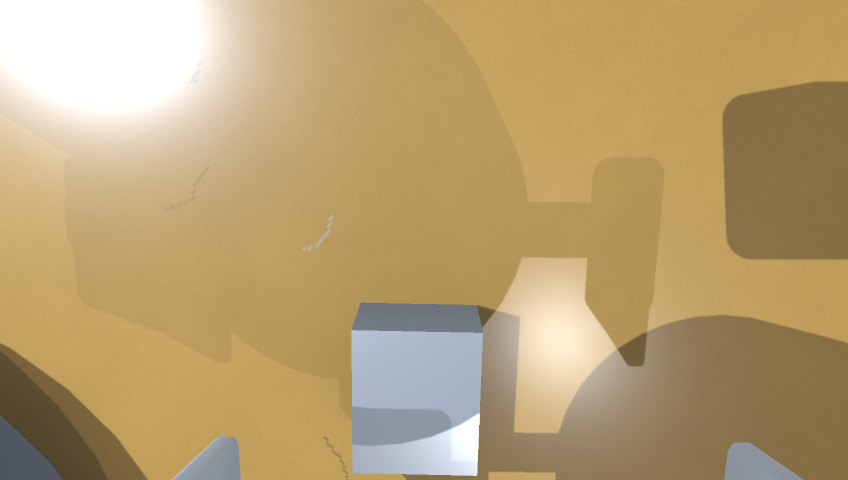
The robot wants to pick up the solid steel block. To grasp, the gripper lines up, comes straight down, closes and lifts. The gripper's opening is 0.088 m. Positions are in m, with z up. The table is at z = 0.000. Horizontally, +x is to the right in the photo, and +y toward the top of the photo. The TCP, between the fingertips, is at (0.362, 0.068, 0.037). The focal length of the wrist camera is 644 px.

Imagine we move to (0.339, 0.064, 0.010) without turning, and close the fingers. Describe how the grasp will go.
It's held firmly, and lifts cleanly.

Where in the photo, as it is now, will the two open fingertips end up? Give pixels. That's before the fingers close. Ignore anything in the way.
(178, 420) and (568, 424)

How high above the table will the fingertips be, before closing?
0.010 m
